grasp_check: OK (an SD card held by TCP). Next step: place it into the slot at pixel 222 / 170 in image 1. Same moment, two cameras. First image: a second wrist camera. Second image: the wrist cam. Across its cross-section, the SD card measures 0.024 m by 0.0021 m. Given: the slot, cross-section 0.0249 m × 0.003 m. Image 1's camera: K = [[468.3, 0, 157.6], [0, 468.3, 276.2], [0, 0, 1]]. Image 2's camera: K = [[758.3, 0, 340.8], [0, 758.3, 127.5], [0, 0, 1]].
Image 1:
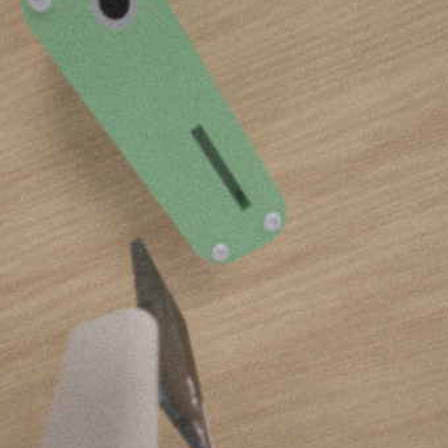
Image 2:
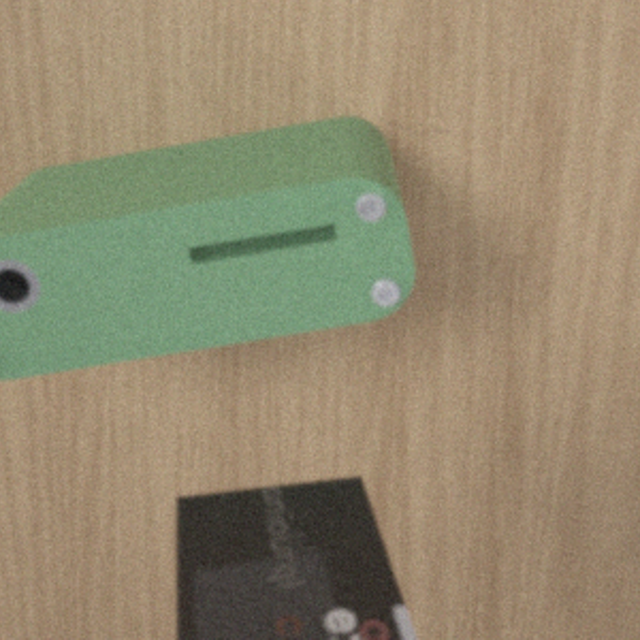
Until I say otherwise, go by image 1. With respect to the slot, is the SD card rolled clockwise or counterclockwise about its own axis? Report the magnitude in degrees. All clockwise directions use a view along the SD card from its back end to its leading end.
12° clockwise
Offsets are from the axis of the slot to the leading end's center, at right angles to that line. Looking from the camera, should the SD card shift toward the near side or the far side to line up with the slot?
Near side
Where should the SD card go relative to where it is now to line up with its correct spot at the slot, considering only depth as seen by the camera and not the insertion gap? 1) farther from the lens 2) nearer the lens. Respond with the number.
2
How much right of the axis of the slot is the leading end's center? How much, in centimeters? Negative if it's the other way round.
-1.7
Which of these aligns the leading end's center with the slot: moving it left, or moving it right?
Right
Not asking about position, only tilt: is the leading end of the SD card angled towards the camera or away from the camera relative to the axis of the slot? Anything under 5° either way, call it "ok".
Towards
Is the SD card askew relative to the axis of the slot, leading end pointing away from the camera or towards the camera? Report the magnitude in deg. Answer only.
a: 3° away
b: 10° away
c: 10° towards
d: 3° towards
c
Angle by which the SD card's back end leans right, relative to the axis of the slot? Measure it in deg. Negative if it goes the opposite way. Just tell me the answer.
5
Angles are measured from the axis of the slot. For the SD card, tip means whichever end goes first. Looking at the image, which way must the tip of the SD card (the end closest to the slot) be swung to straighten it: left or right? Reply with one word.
right
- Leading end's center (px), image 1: (159, 284)
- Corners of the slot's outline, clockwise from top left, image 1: (189, 131), (200, 124), (252, 205), (241, 211)
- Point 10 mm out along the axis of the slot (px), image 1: (227, 184)
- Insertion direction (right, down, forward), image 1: [0.00, -0.52, 0.86]
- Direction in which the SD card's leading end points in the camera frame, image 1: [-0.11, -0.65, 0.76]
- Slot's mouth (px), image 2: (262, 244)
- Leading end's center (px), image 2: (270, 491)
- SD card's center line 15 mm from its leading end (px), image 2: (286, 585)
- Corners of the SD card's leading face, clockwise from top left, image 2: (175, 495), (361, 474), (360, 488), (176, 509)
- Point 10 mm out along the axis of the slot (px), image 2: (257, 271)
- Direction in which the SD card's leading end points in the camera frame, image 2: [-0.21, -0.24, 0.95]
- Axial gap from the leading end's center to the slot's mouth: 3.5 cm
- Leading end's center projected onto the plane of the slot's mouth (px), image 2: (286, 342)
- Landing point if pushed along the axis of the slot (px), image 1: (159, 211)
